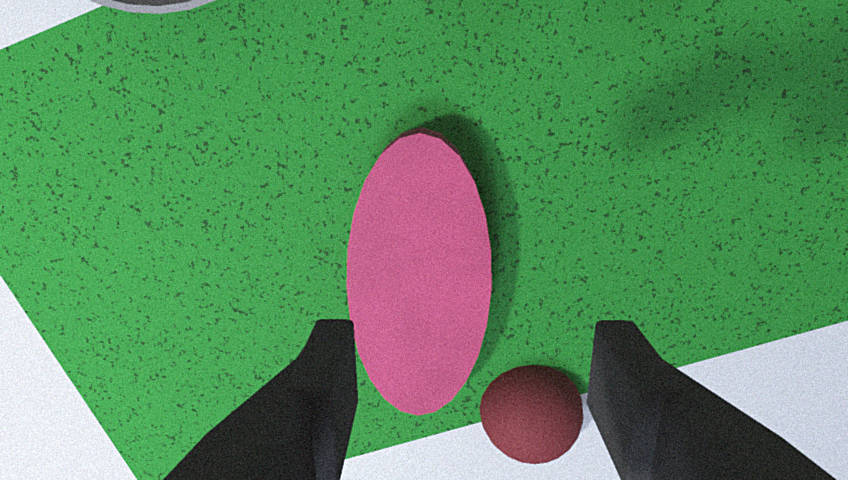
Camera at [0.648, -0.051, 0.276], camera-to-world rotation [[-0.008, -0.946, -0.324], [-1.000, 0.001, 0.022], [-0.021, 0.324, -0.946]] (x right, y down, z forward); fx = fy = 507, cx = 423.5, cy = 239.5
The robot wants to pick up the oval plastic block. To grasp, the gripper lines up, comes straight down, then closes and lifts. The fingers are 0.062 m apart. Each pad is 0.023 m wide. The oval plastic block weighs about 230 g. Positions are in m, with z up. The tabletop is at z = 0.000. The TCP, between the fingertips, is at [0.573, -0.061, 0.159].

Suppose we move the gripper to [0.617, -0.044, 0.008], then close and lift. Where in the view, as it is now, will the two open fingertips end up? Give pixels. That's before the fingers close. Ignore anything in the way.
[361, 129] and [480, 129]

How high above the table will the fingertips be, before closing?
0.008 m

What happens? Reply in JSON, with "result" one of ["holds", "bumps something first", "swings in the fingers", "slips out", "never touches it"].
{"result": "slips out"}
